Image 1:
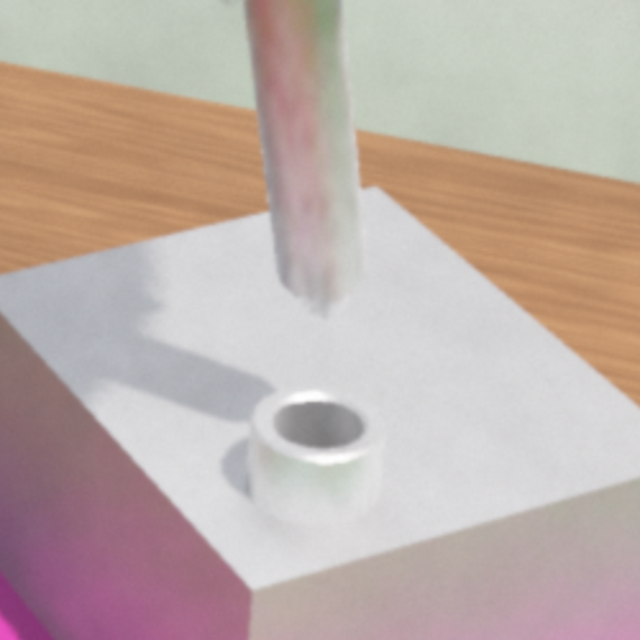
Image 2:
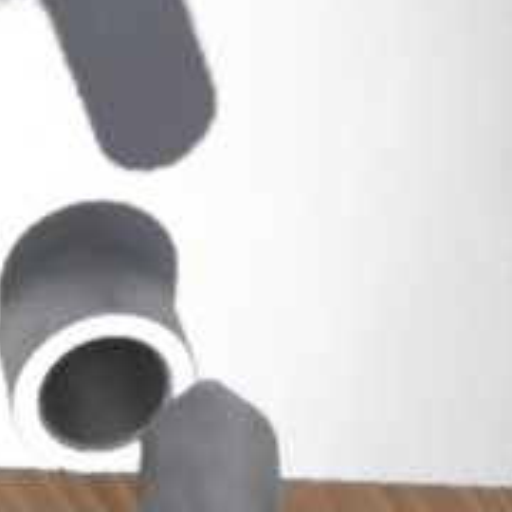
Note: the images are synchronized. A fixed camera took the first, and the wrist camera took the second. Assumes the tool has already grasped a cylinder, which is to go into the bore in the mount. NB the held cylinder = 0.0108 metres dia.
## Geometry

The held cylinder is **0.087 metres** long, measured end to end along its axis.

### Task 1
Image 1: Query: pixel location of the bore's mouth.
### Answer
[318, 420]

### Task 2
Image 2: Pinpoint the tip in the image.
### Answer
[207, 396]

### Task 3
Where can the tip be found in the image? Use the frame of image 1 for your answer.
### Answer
[326, 310]

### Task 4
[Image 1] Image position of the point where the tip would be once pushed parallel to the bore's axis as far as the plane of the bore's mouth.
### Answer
[320, 380]

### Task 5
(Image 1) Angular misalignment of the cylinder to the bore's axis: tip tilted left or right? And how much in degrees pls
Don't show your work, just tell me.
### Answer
right, 9 degrees

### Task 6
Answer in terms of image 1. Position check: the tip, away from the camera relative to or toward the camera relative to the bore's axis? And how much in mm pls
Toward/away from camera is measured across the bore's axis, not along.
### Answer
away, 9.1 mm

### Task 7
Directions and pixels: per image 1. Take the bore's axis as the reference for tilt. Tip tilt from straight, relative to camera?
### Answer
9° away from the camera.

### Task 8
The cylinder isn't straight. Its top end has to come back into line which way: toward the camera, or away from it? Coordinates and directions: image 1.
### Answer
away

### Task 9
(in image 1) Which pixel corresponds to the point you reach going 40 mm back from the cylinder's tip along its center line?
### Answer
[295, 32]

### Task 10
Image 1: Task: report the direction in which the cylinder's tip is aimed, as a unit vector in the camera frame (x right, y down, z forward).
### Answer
[0.15, 0.70, 0.69]

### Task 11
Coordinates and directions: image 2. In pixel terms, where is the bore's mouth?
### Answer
[105, 394]

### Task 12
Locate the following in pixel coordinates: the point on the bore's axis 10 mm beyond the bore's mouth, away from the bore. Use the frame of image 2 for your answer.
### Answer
[128, 473]

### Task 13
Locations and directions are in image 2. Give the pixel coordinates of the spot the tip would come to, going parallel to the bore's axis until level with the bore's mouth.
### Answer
[180, 321]

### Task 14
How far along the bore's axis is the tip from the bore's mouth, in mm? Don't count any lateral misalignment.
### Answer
10.1 mm

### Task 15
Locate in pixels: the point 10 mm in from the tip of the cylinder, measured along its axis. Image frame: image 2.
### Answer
[209, 481]

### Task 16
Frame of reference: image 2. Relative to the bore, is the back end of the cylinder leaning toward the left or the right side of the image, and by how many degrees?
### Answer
Toward the left side, 12 degrees

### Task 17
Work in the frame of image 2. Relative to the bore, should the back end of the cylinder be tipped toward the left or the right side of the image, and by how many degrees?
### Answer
Toward the right side, 12 degrees

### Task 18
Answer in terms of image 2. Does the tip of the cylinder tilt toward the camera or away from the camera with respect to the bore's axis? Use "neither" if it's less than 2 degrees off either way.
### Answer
away

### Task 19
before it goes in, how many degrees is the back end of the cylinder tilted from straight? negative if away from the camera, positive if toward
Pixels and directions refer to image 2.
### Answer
+4°
